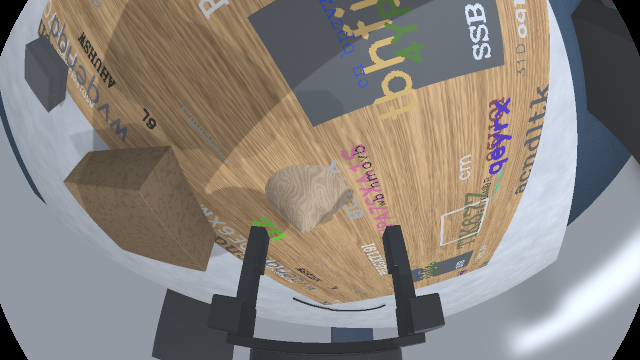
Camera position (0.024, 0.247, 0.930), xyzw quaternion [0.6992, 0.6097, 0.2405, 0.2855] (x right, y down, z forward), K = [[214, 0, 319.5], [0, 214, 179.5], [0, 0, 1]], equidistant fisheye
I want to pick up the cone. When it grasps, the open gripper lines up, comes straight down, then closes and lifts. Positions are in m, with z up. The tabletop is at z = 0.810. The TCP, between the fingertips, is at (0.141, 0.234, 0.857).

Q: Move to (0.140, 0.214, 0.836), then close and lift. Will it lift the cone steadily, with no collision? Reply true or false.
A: false

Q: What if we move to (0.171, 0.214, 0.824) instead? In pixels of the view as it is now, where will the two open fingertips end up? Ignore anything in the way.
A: (264, 220) and (351, 220)

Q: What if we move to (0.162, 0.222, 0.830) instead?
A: (267, 218) and (361, 218)

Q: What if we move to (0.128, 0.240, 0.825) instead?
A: (277, 184) and (385, 183)

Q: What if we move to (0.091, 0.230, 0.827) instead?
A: (246, 143) and (374, 140)

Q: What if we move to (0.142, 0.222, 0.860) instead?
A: (251, 238) and (366, 238)

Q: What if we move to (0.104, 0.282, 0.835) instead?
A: (335, 158) and (452, 160)

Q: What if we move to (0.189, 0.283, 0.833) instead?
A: (344, 235) and (425, 230)
